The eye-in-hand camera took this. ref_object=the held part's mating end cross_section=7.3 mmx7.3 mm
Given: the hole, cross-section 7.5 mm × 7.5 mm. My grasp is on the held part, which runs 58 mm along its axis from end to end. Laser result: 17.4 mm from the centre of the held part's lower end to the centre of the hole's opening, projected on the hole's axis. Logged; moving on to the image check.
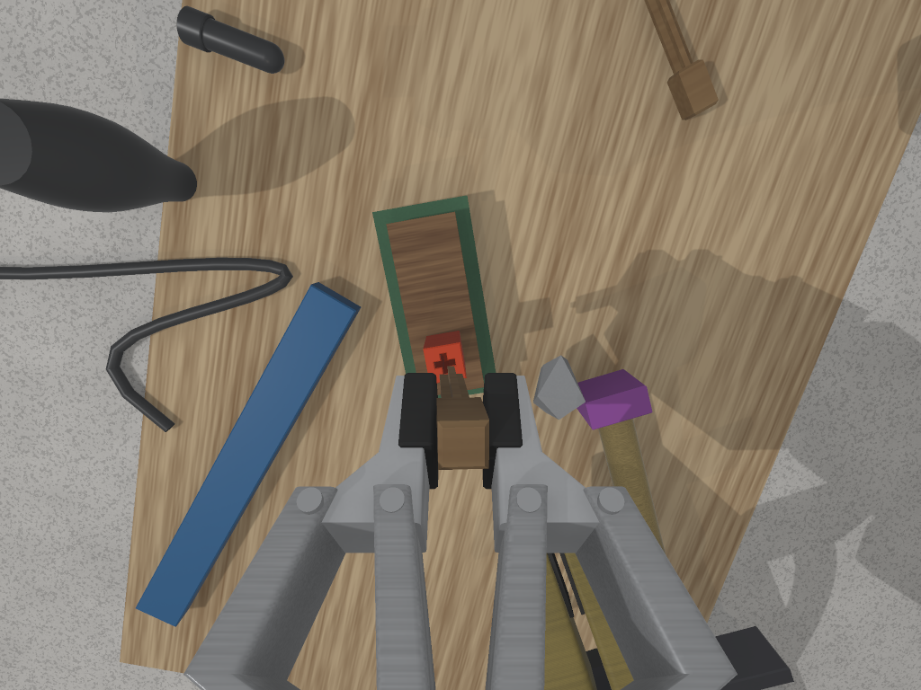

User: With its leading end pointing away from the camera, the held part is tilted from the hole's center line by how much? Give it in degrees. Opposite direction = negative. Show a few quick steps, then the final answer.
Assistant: If it were straight, the held part would be seen about 17° from end-on
It's seen about 14° from end-on
Its back end leans 17 - 14 = 3° towards the camera, so its leading end points away from the camera
=> 3

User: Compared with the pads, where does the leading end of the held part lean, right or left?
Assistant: Left

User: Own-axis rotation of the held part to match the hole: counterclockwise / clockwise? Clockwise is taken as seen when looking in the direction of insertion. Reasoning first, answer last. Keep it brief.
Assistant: Across its leading end, its midline runs from (439, 377) to (462, 376)
Matched to the hole, that would run from (439, 379) to (462, 374)
So it's rolled about 10° clockwise
=> Counterclockwise

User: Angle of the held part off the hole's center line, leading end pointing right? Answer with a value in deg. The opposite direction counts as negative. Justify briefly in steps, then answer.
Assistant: Leading end at (451, 377)
50 mm back along its center line: (461, 433)
If it were straight, that would be at (450, 444)
The difference has a component of 10.9 px right
At about 4.71 px/mm, that's 10.9 / 4.71 = 2.3 mm
Its back end leans asin(2.3 / 50) = 3° that way, so its leading end points left
=> -3
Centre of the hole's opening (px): (444, 363)
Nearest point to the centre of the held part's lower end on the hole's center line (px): (444, 378)
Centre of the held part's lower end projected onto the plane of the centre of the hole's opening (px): (451, 362)
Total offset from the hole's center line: 2.2 mm
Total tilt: 4°
